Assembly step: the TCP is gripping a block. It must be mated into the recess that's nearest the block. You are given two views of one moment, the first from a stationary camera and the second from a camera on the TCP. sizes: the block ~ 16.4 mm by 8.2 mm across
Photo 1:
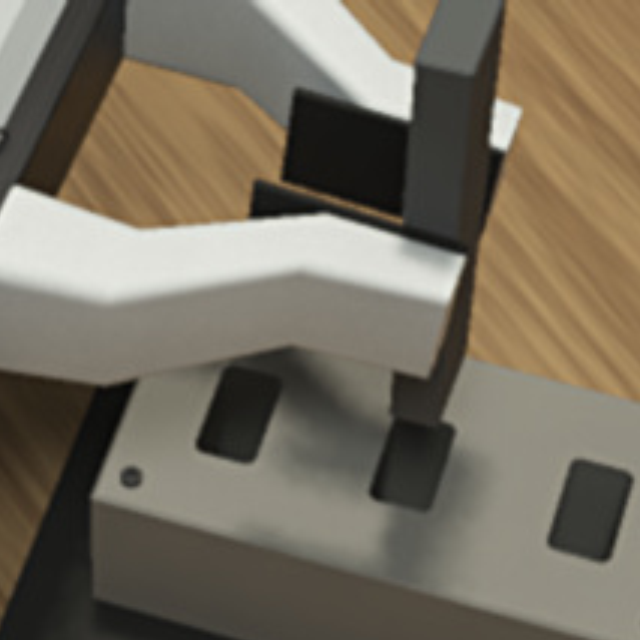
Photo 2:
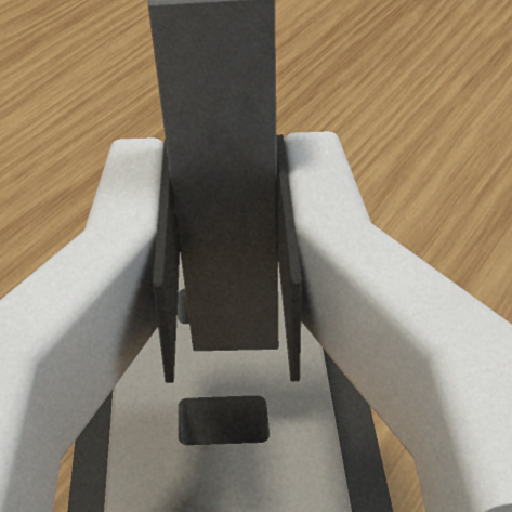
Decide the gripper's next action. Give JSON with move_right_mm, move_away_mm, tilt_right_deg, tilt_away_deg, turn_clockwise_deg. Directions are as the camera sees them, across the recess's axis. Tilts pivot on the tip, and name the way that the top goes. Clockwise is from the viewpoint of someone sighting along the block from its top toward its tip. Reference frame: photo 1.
{"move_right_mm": -0.1, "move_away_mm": 3.5, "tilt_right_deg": 3, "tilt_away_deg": -1, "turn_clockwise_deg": -2}
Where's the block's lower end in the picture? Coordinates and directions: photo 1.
(428, 383)
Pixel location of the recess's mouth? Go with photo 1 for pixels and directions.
(412, 461)
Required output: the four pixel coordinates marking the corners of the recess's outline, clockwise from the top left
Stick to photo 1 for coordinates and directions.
(396, 408), (459, 425), (429, 516), (365, 498)
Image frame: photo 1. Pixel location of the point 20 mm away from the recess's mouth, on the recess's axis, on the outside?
(425, 395)
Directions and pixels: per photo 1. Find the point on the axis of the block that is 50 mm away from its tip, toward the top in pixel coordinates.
(447, 172)
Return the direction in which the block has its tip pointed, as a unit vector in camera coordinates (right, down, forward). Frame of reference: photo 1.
[0.09, 0.47, 0.88]
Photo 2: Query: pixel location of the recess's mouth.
(222, 419)
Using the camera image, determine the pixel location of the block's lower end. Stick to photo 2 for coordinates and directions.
(235, 332)
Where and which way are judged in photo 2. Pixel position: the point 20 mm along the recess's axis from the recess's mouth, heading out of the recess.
(219, 362)
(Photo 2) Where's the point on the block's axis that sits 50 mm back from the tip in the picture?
(221, 144)
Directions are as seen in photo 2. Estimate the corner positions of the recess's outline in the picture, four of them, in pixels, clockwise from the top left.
(177, 398), (265, 395), (270, 442), (177, 445)
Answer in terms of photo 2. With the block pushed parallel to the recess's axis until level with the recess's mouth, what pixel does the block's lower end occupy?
(238, 417)
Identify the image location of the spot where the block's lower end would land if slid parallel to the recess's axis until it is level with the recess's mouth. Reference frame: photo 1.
(409, 478)
